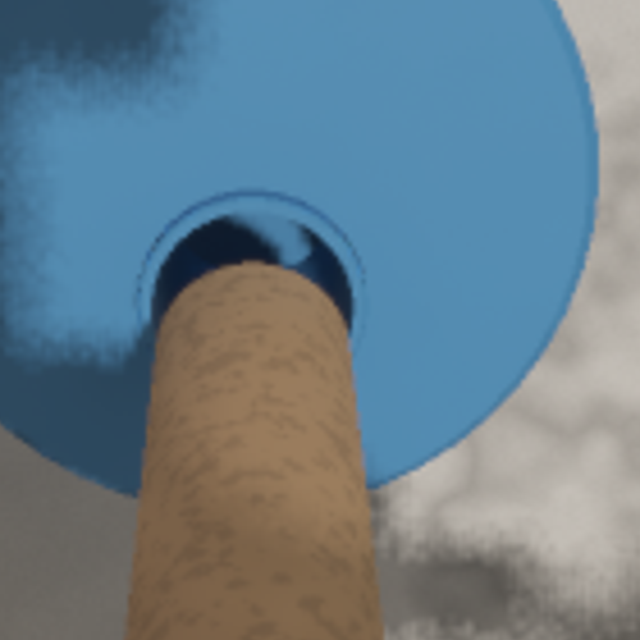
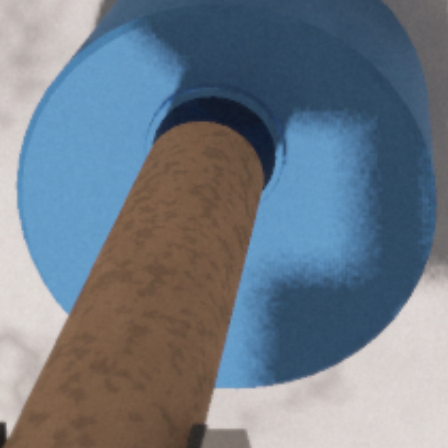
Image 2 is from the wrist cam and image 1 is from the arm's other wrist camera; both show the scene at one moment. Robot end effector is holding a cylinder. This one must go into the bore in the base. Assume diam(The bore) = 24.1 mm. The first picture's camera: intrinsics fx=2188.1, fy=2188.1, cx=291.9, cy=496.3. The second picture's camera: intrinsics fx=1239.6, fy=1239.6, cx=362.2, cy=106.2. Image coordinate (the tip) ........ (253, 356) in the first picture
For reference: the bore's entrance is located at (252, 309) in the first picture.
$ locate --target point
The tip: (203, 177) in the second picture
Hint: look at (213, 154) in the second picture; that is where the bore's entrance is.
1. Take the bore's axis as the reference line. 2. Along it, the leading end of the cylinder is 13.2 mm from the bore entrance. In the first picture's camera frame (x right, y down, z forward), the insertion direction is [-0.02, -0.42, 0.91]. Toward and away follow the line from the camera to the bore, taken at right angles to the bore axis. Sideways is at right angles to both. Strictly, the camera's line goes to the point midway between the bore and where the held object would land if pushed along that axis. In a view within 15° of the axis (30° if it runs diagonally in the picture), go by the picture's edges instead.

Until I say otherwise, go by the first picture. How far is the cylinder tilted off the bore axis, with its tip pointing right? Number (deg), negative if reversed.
0.0
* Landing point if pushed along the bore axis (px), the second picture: (213, 150)
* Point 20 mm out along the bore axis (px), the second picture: (198, 196)
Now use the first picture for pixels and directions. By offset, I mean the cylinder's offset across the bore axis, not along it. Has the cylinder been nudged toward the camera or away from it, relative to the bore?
Away from it
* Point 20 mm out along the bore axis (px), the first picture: (252, 371)
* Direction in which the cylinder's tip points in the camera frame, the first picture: [-0.02, -0.42, 0.91]
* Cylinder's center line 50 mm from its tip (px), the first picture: (253, 551)
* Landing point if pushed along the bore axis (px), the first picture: (253, 316)
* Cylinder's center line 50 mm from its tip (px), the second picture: (154, 312)
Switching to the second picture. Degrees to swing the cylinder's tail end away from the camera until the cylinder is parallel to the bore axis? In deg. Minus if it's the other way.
0.0
